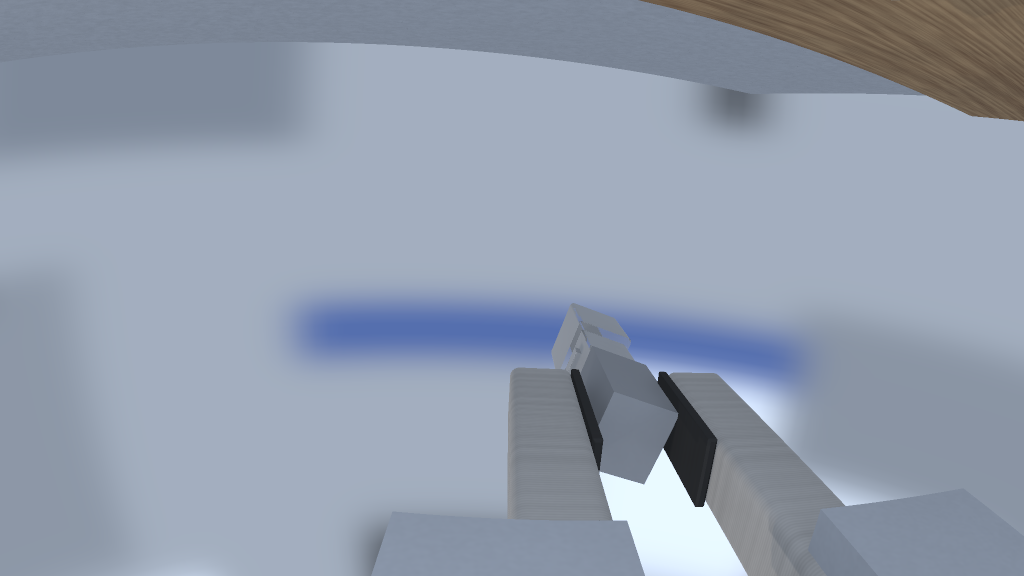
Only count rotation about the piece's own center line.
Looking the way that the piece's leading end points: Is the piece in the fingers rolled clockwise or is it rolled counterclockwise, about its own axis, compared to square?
clockwise
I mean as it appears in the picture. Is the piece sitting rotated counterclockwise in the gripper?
no
